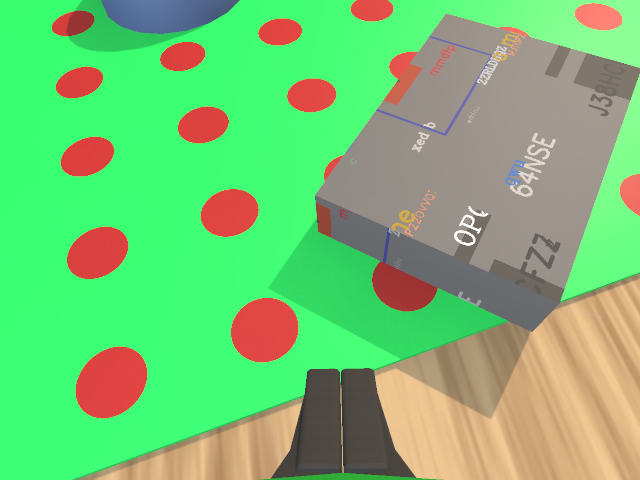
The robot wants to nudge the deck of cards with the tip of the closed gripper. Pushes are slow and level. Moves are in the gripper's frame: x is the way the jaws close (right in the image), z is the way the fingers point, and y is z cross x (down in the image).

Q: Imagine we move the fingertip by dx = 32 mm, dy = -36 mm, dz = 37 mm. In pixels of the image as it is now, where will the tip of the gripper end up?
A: [455, 203]

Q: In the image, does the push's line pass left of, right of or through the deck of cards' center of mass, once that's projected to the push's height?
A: Through it

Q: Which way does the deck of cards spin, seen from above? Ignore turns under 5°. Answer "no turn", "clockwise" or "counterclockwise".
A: no turn
